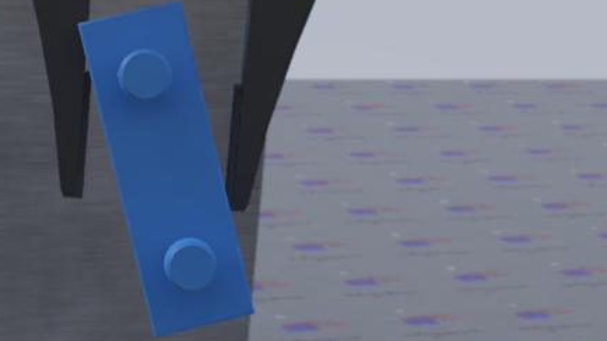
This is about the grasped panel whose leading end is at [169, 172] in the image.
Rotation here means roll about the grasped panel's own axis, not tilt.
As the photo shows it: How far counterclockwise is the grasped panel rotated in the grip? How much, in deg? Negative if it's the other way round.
18.2

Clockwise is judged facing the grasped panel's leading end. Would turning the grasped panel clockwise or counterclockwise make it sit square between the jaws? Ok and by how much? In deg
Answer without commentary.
Clockwise, 18.2°
